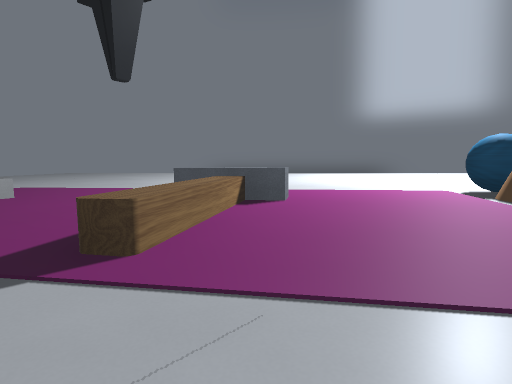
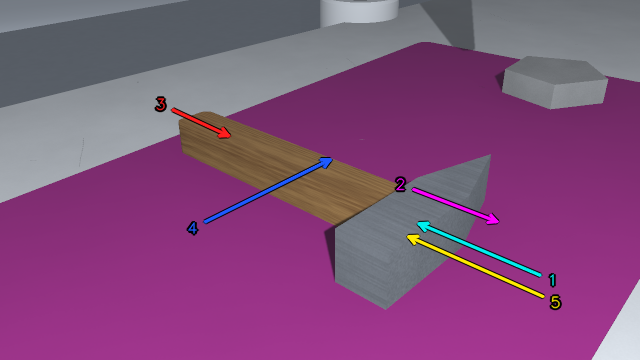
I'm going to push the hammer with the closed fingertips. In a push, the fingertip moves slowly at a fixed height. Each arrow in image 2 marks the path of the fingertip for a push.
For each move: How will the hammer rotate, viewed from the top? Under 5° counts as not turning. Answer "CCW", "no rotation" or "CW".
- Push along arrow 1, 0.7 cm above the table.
CCW
